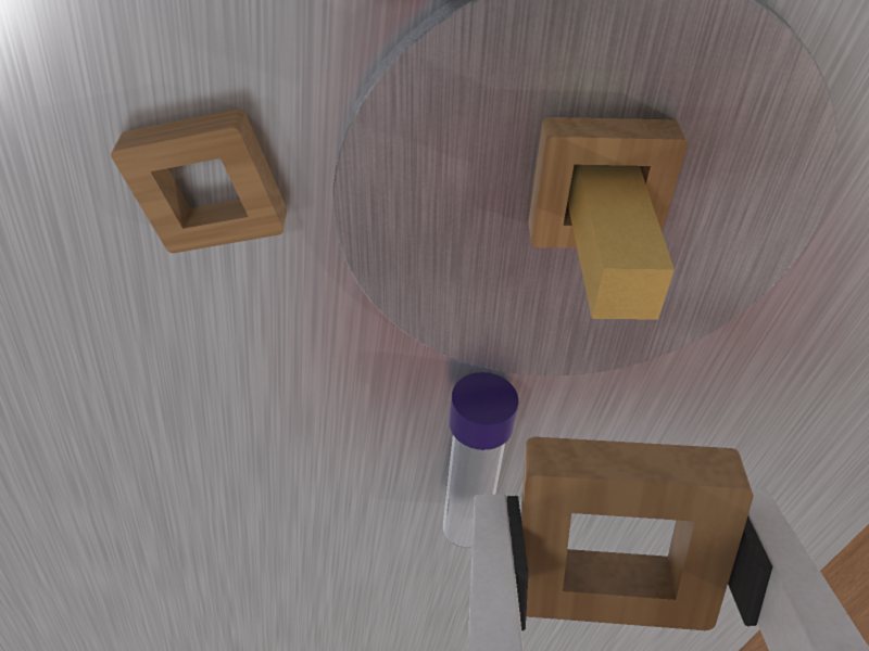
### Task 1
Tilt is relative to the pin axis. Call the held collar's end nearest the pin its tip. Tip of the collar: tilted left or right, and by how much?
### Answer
Right by 2°
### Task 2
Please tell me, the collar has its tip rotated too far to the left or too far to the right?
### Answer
Too far to the right.
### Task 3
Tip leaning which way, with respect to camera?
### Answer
Away from the camera.
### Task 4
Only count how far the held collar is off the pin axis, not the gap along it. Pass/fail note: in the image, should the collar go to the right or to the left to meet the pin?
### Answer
To the right
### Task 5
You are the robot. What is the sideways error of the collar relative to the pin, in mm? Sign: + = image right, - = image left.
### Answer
-10.2 mm
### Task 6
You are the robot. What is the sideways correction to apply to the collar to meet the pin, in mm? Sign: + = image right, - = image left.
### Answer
+10.2 mm
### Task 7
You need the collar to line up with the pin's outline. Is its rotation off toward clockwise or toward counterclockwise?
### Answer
It's off toward counterclockwise.
